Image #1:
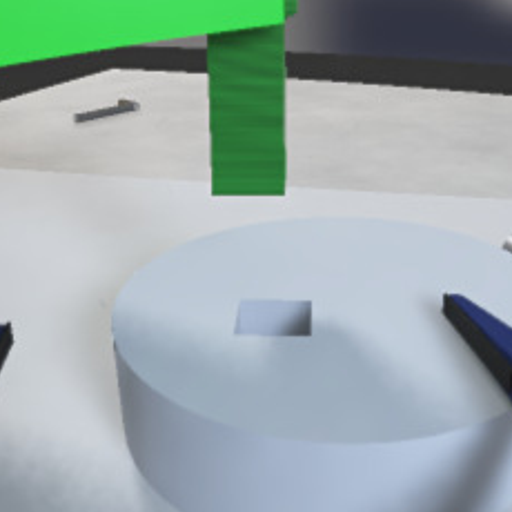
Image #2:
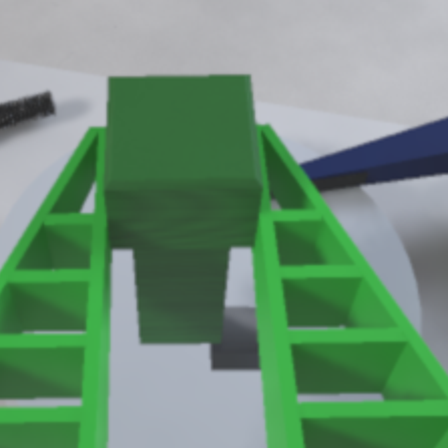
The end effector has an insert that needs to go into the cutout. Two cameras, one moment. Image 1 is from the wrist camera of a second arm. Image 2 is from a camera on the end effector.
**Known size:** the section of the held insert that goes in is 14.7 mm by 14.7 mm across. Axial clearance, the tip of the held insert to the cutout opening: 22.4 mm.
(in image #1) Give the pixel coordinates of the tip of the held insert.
(250, 186)
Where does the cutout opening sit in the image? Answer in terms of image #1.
(273, 317)
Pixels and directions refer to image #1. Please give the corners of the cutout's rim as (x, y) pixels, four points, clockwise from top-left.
(240, 299), (311, 300), (311, 336), (233, 335)
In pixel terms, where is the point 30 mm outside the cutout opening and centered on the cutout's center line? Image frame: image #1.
(272, 174)
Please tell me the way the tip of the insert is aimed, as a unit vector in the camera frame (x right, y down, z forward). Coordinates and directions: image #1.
[0.03, 0.98, 0.21]
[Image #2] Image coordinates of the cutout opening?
(244, 337)
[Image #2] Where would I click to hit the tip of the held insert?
(179, 308)
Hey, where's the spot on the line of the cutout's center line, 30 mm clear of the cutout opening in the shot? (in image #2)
(266, 263)
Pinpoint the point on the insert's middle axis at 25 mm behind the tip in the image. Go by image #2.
(180, 233)
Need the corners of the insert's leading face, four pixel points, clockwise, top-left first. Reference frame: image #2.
(140, 274), (216, 273), (220, 343), (139, 345)
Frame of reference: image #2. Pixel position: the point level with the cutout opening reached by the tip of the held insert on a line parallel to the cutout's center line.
(171, 360)
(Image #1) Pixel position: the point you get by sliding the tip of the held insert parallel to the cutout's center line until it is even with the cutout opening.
(253, 282)
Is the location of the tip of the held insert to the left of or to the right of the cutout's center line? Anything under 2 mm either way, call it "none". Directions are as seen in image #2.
Left
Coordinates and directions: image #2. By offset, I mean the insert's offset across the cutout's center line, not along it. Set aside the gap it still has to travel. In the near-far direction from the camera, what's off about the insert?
It's too near the camera.
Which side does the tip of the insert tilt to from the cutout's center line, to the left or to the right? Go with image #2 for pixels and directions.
Right
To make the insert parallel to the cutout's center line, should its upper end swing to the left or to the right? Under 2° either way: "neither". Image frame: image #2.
Right
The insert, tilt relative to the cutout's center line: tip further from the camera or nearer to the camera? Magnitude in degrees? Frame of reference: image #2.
1° further
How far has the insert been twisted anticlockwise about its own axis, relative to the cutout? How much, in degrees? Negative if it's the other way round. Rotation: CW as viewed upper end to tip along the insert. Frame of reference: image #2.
0
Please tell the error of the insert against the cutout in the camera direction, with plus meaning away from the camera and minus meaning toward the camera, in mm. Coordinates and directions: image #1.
+15.9 mm
